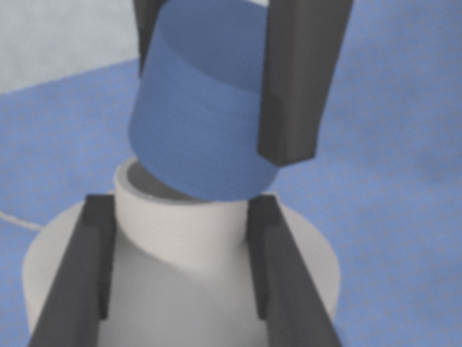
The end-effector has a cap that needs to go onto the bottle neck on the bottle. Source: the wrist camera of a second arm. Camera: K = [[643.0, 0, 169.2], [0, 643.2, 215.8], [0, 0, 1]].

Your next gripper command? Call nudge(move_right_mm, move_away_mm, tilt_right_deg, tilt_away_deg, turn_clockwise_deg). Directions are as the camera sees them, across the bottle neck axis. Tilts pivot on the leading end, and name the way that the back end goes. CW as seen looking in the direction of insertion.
nudge(-5.2, -1.4, -15, 14, 0)

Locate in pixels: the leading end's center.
(203, 146)

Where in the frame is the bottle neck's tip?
(181, 173)

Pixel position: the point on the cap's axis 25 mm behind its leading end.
(238, 57)

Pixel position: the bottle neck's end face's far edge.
(182, 146)

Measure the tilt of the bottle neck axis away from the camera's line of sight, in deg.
63°

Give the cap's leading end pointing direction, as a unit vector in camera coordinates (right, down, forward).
[-0.26, 0.67, 0.69]

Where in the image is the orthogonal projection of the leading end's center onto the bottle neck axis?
(181, 148)

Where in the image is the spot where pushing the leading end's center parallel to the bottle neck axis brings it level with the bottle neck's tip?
(203, 171)
